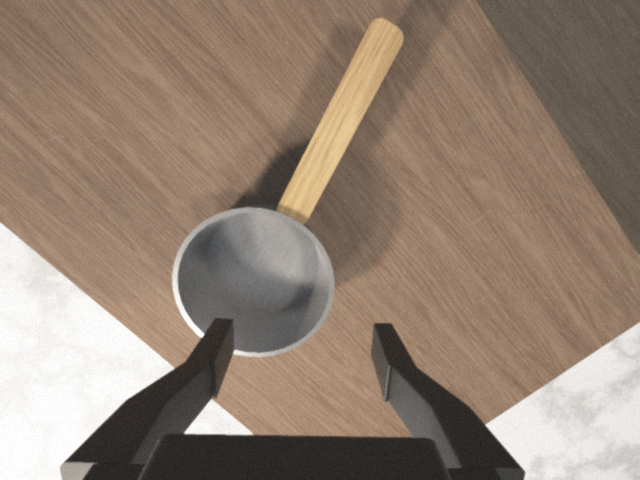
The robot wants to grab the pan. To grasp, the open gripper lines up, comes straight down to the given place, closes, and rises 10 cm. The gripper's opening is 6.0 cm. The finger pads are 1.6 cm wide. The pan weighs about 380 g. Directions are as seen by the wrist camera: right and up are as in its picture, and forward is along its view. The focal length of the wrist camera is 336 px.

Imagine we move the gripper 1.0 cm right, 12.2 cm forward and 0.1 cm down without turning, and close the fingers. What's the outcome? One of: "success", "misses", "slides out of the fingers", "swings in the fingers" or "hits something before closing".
swings in the fingers

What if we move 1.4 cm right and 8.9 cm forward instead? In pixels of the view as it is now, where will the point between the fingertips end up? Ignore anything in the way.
[329, 300]

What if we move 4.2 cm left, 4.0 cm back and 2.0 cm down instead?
[166, 434]
